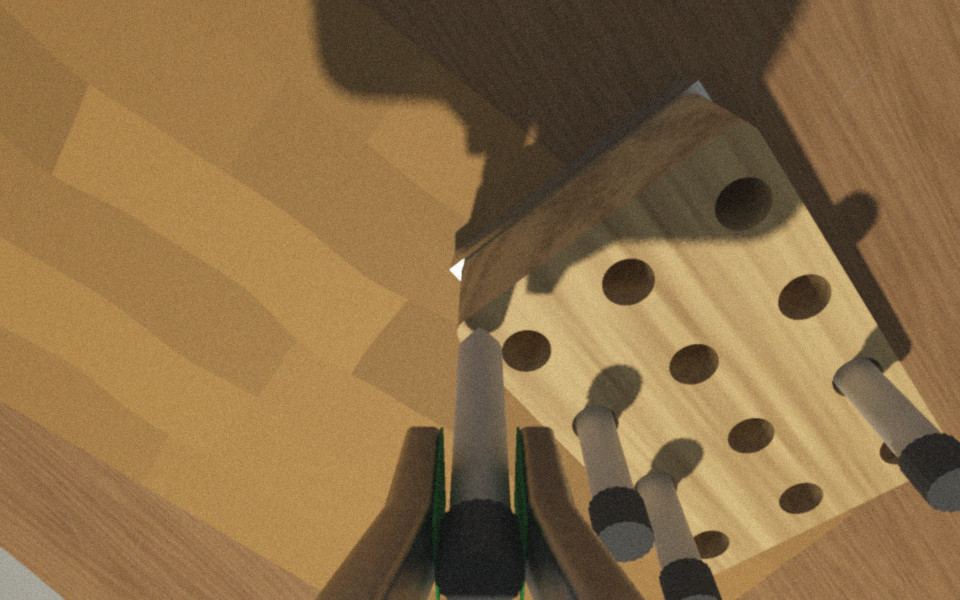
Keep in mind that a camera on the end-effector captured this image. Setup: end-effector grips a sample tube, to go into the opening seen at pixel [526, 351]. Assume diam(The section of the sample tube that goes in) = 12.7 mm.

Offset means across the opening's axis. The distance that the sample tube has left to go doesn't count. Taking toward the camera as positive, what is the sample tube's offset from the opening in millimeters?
9.2 mm
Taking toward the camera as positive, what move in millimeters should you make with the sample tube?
-9.2 mm
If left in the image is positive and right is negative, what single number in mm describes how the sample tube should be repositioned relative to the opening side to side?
-13.9 mm
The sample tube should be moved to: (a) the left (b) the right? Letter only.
b
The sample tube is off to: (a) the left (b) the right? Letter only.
a
